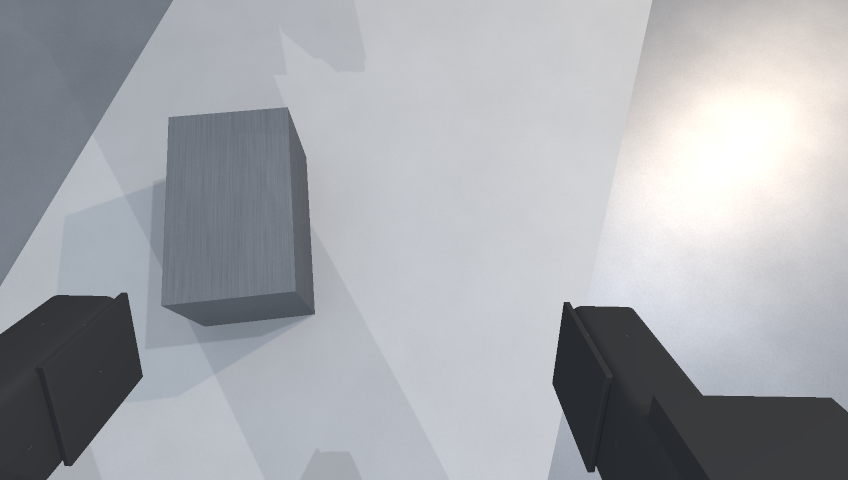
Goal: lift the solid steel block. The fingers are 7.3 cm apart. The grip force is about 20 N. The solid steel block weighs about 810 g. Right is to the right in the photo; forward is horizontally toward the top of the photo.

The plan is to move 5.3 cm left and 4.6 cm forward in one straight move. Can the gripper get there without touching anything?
Yes.

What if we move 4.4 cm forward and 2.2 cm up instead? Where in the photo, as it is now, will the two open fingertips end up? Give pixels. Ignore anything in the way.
(118, 37) and (572, 53)

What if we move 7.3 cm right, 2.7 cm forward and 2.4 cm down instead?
(518, 240) and (820, 247)

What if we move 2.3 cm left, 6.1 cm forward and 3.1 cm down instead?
(143, 119) and (420, 128)
